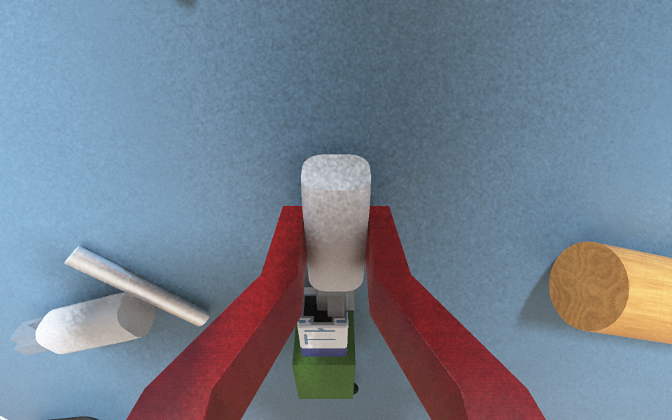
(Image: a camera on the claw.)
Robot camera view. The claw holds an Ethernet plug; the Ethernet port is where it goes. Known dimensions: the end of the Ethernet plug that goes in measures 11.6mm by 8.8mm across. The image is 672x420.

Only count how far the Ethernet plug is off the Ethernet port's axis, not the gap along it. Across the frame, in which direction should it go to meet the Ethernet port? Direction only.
left
